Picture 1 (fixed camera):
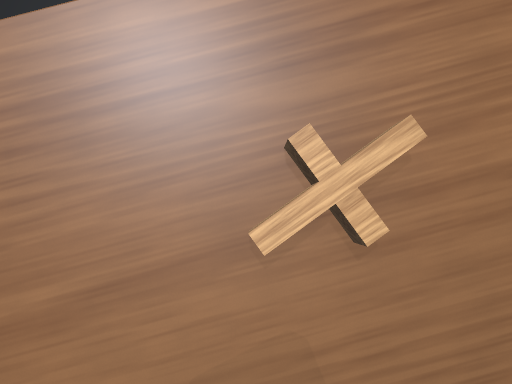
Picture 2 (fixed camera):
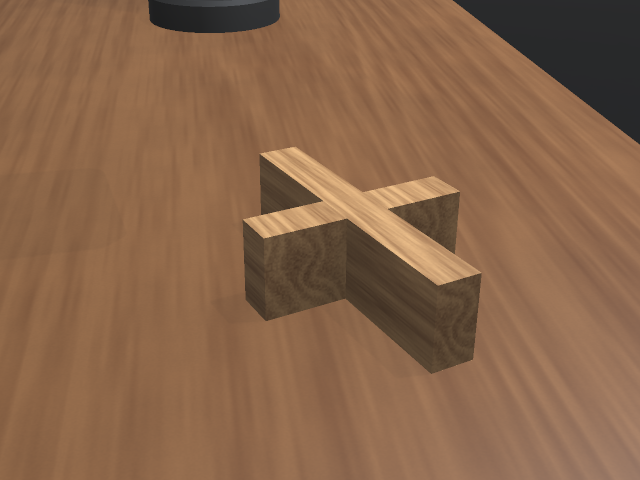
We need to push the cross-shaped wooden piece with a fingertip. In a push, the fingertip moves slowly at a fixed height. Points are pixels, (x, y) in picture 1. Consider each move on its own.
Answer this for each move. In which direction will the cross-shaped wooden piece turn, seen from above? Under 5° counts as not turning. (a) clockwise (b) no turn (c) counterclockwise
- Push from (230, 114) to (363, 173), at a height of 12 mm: a
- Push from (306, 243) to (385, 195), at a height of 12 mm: c
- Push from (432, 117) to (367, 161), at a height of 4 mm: b
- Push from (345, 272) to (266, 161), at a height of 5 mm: a
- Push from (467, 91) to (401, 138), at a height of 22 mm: b
